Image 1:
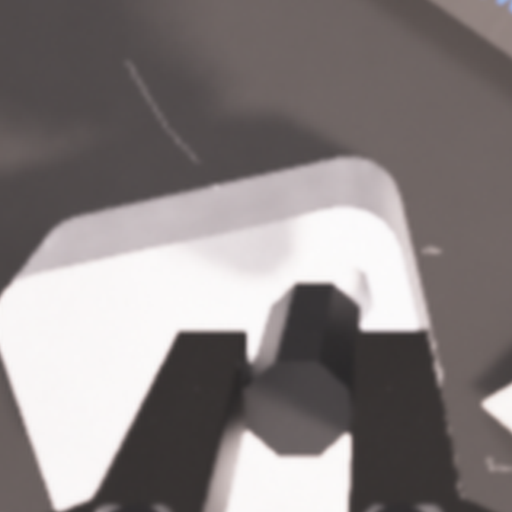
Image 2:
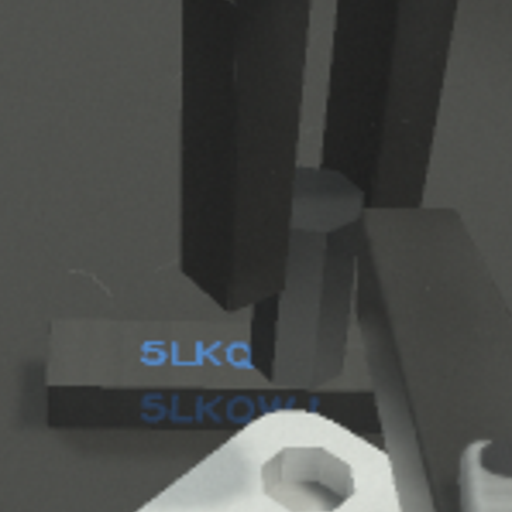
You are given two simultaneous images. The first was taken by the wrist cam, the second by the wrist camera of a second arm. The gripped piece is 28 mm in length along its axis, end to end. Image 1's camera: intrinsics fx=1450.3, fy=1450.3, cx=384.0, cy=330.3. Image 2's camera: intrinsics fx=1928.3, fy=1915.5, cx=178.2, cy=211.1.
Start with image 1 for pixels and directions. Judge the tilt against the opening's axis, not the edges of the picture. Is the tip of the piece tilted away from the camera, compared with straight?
No
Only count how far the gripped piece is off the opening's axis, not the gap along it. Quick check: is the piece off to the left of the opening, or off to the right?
It's off to the left.
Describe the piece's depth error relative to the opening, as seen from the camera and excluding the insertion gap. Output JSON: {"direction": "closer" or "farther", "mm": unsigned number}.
{"direction": "closer", "mm": 3.6}
